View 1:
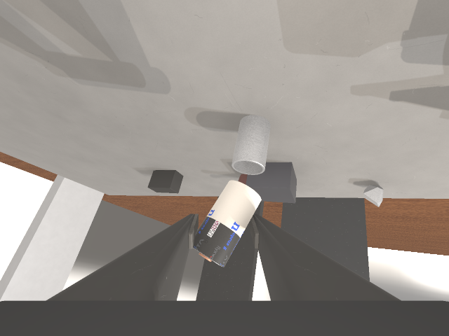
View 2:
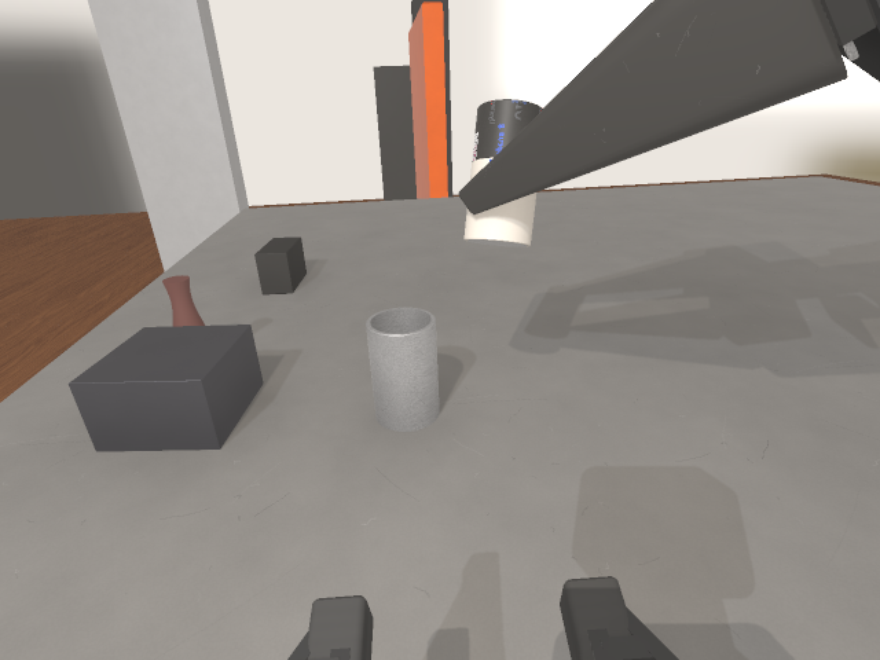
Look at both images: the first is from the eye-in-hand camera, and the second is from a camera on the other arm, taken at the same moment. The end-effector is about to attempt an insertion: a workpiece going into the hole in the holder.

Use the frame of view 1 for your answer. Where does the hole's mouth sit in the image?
(248, 167)
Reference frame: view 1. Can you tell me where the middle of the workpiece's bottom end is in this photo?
(244, 190)
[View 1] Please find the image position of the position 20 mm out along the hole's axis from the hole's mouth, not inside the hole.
(244, 187)
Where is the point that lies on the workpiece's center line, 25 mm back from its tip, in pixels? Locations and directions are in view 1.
(226, 221)
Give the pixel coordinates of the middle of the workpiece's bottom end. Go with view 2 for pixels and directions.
(496, 243)
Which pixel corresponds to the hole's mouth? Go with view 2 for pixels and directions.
(400, 320)
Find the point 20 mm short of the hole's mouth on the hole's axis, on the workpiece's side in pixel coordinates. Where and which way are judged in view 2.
(397, 278)
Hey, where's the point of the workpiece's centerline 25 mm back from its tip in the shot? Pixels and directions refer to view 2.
(504, 178)
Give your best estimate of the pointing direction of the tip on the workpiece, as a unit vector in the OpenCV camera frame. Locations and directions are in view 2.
[-0.10, 0.99, 0.11]
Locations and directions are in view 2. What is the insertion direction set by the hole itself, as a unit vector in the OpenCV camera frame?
[0.03, 0.91, 0.42]
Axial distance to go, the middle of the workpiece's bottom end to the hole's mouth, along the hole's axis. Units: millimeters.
39 mm
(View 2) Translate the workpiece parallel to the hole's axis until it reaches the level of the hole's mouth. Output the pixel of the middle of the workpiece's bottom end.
(495, 333)
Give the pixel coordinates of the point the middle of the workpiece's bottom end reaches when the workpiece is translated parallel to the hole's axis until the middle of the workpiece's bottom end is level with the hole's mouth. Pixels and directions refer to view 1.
(252, 143)
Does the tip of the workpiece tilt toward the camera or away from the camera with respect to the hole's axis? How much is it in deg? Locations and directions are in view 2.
Toward, 18.9°
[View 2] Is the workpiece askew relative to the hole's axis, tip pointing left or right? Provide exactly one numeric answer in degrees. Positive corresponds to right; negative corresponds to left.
-7.6
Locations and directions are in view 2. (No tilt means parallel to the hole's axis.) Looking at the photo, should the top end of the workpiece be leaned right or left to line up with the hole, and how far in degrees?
Left, 7.6°
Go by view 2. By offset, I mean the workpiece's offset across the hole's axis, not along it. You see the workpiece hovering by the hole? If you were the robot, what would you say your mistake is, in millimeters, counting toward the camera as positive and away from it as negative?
+17 mm
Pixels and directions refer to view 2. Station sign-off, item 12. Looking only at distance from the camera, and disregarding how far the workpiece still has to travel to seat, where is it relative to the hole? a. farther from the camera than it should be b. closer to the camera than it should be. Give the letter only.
b
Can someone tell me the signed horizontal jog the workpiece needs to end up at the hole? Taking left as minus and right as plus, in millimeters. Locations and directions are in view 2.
-42 mm
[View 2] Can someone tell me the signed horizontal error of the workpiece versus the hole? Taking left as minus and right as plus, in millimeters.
+42 mm
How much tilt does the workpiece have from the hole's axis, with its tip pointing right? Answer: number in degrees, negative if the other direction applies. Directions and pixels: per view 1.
+20.3
